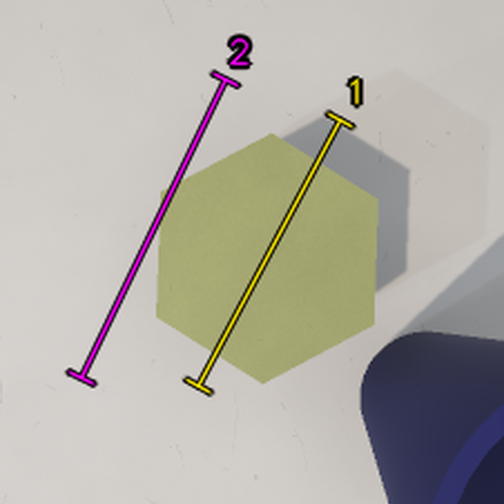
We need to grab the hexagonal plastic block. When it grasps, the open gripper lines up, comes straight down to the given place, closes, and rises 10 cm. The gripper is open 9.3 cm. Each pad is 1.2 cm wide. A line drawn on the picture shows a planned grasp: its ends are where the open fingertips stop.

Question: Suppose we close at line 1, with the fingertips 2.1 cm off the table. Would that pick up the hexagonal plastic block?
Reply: Yes.
